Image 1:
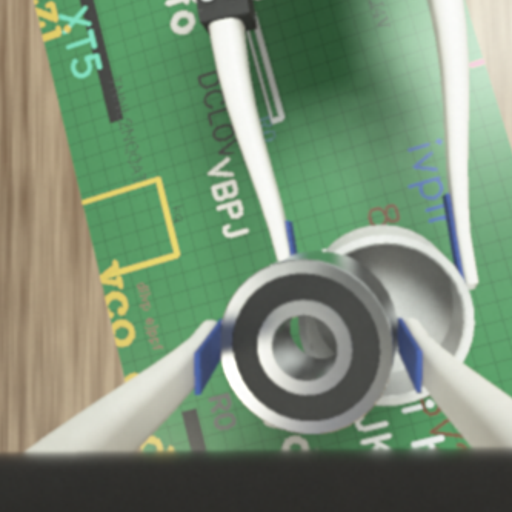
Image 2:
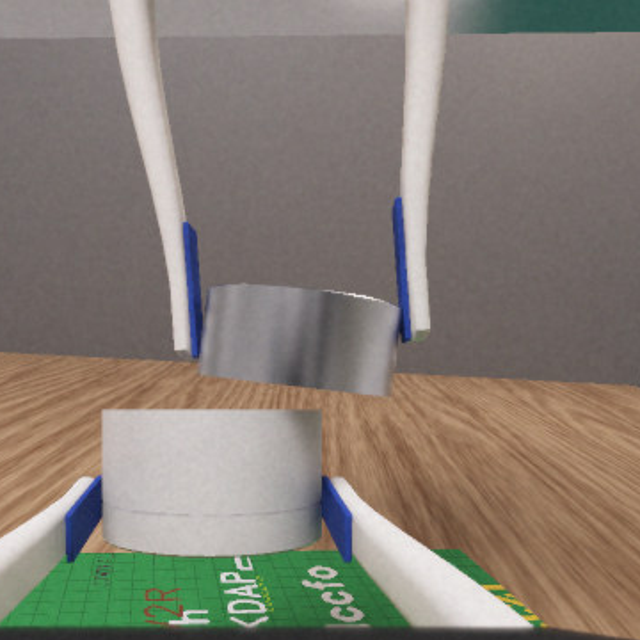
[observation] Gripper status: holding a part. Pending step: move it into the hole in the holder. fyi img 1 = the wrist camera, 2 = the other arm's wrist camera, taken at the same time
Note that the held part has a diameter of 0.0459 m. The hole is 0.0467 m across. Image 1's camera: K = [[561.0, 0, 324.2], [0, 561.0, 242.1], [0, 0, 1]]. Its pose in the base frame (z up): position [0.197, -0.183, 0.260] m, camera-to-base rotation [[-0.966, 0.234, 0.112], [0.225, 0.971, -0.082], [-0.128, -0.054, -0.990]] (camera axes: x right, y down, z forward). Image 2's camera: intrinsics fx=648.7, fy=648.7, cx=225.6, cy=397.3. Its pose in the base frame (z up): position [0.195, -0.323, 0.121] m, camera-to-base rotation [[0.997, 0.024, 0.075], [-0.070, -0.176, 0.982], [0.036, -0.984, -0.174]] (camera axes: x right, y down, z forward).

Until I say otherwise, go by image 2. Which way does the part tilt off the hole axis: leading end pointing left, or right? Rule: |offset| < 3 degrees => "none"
Left
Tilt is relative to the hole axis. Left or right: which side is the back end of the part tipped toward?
Right
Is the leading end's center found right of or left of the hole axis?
Right
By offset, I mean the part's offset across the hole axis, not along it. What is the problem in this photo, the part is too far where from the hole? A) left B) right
B
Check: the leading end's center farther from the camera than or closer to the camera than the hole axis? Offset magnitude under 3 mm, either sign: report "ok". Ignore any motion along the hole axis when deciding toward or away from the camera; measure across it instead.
ok
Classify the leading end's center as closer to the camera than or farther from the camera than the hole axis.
Closer
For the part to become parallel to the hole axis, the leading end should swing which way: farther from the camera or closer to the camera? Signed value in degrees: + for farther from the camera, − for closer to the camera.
-3
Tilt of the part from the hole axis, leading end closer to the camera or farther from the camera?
Farther
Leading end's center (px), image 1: (319, 328)
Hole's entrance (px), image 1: (385, 322)
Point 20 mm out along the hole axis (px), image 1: (388, 342)
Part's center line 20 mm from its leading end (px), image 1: (304, 348)
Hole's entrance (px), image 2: (212, 409)
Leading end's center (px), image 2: (292, 385)
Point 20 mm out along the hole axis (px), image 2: (212, 327)
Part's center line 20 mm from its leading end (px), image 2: (303, 301)
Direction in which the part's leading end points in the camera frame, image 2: [-0.12, 0.99, 0.04]
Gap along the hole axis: 5.7 mm
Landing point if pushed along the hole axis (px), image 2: (292, 409)
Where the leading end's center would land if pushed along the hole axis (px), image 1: (320, 323)
